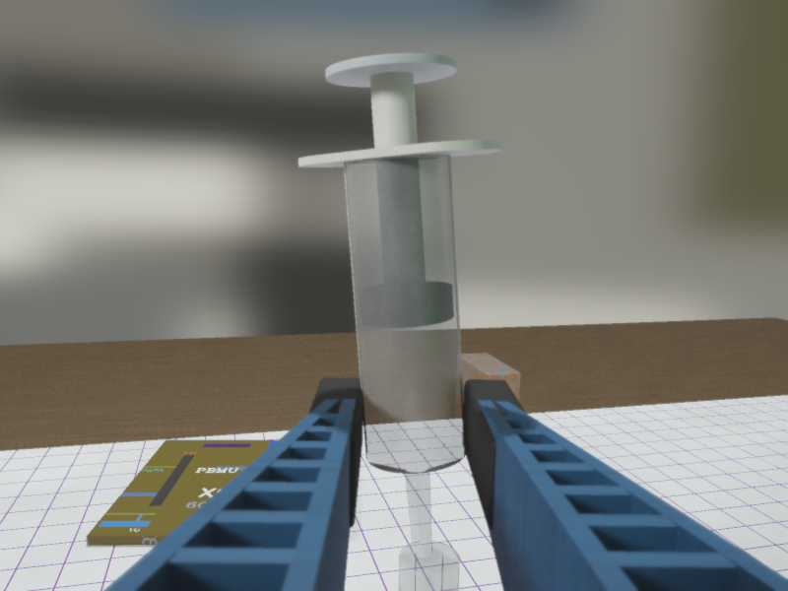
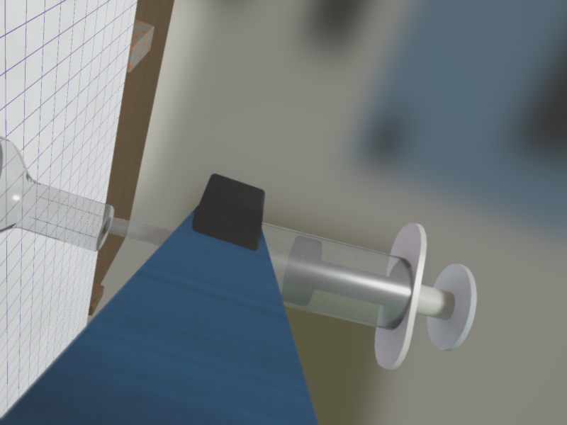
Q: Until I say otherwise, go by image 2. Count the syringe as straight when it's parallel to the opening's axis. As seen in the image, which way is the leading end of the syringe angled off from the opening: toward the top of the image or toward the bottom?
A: bottom
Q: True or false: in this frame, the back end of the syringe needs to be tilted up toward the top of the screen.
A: False
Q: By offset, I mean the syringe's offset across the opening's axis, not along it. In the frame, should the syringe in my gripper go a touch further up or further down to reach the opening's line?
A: down
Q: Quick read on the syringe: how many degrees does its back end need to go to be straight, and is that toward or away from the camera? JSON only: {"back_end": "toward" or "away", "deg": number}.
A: {"back_end": "away", "deg": 2}
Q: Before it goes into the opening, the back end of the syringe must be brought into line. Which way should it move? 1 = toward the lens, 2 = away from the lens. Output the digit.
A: 2
